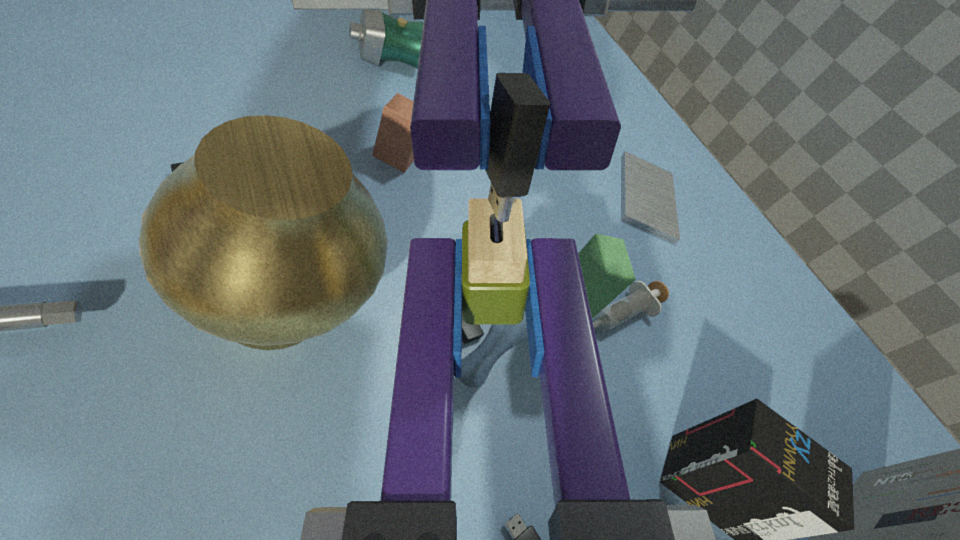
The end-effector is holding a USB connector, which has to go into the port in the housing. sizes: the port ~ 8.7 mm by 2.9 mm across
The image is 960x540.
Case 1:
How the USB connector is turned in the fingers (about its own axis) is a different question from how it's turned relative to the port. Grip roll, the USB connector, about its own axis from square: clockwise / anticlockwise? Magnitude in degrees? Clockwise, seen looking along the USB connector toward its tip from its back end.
14° anticlockwise
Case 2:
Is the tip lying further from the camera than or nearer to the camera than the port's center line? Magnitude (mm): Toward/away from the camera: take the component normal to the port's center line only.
4 mm nearer
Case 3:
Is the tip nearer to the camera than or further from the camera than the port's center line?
Nearer
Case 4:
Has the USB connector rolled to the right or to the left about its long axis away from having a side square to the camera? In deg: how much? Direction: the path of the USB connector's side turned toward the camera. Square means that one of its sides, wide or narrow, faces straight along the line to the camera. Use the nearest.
24° right
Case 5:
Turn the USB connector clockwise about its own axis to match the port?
Yes
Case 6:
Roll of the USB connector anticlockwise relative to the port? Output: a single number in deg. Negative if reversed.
14
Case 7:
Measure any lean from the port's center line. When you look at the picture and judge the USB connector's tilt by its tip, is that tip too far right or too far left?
The tip is too far left.
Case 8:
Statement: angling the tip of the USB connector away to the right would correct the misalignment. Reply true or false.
true
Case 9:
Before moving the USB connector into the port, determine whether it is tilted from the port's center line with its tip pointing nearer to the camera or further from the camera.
Nearer
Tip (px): (498, 209)
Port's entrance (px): (496, 227)
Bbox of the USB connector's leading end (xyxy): [488, 196, 508, 223]
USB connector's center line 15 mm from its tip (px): (511, 141)
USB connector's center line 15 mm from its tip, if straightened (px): (502, 147)
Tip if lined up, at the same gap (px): (498, 196)
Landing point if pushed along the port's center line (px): (495, 240)
